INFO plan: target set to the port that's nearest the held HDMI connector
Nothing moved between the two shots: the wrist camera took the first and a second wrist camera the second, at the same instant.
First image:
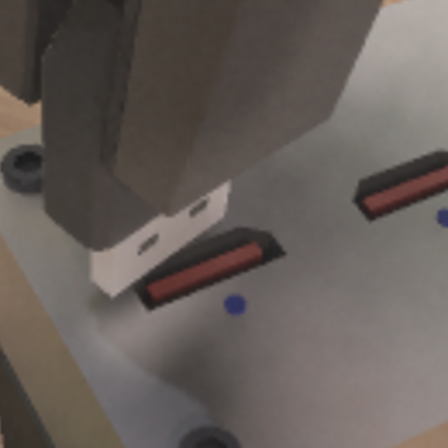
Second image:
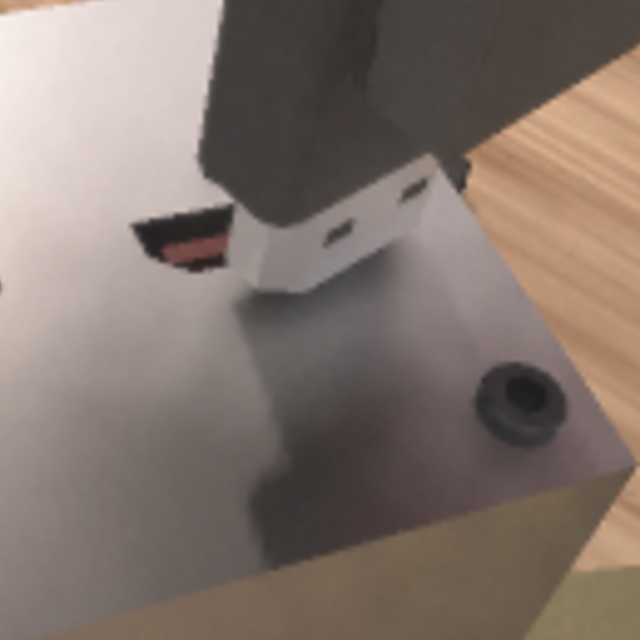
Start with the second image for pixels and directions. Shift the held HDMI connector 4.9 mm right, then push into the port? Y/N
No. That move goes the wrong way. Swing the held HDMI connector's upper end 3° right and 2° away from the camera, pivoting on its tip. Roll it 17° clockwise, as seen from its upper end. Move the held HDMI connector 4.9 mm left. Then slide it straight in.
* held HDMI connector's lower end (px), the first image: (151, 242)
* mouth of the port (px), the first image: (206, 263)
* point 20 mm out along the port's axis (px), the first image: (218, 103)
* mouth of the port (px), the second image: (251, 230)
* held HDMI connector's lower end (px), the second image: (336, 237)
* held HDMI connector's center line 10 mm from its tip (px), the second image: (369, 115)
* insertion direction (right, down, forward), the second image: [-0.14, 0.52, 0.84]
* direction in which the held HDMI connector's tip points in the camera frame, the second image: [-0.09, 0.51, 0.86]
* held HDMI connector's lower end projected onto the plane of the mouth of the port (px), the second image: (330, 255)
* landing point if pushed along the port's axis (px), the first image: (151, 253)

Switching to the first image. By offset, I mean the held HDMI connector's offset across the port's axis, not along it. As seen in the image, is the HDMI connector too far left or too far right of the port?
Too far left

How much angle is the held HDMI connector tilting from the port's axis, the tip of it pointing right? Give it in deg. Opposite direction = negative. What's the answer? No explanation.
-3
